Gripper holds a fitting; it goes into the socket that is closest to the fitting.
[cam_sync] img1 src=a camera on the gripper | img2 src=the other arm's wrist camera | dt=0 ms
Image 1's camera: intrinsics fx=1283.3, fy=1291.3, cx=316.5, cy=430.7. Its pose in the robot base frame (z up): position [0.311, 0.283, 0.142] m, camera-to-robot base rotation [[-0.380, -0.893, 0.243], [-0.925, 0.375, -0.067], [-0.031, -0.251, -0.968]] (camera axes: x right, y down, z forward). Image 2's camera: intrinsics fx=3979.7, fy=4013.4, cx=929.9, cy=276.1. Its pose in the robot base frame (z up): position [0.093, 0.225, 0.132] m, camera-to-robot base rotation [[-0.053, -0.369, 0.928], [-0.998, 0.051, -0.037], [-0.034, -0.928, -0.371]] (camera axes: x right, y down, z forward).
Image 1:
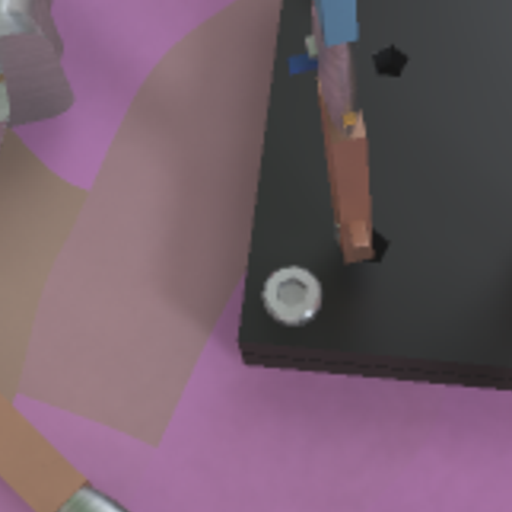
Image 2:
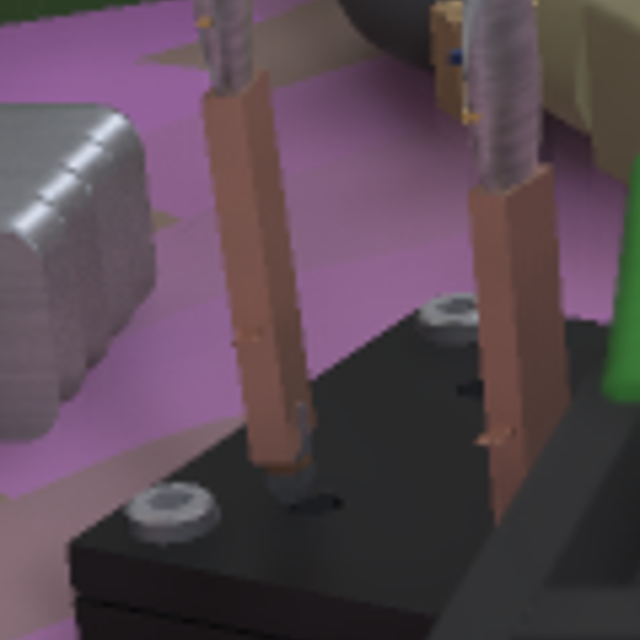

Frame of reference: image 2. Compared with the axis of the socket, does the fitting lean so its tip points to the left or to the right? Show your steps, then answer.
Tip at (291, 501)
30 mm back along its center line: (238, 116)
If it were straight, that would be at (252, 115)
The difference has a component of 13.8 px to the left
At about 14.23 px/mm, that's 13.8 / 14.23 = 1.0 mm
Its back end leans asin(1.0 / 30) = 2° that way, so its tip points to the right
Answer: right
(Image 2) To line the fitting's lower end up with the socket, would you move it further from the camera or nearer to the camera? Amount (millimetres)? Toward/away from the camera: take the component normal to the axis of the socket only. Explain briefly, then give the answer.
Image 2: tip at (291, 501), socket at (315, 503)
Image 1: tip at (354, 249), socket at (370, 246)
Let g be the gap along the axis, d the offset away from image 2's camera, and s the offset to the right in image 2
s ≈ -1.7 mm
In image 2 it looks 0.4 mm out along the axis: 0.91 g + 0.41 d = 0.4
In image 1 it looks -0.4 mm out along the axis: 0.39 g + 0.78 d + 0.49 s = -0.4
Solving: g = 0.2 mm, d = 0.4 mm
Answer: 0.4 mm nearer
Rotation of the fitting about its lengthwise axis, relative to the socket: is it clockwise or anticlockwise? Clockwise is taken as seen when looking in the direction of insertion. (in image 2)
anticlockwise
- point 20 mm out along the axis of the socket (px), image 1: (372, 164)
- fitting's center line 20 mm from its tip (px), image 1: (347, 170)
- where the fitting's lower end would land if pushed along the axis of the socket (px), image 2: (292, 503)
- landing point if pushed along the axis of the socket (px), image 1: (354, 250)
